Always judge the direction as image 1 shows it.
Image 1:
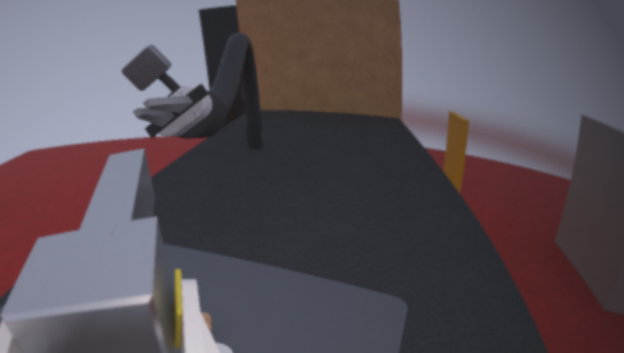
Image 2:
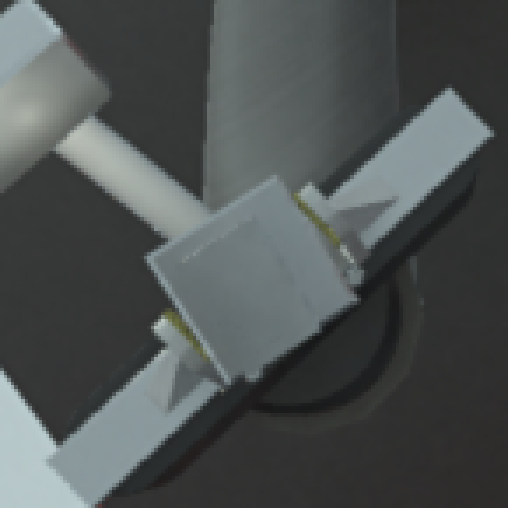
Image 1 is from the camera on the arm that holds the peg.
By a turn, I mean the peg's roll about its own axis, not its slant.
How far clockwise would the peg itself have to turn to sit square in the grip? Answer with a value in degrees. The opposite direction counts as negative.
11
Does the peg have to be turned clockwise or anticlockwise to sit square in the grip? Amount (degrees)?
clockwise, 11°
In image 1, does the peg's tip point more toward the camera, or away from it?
away
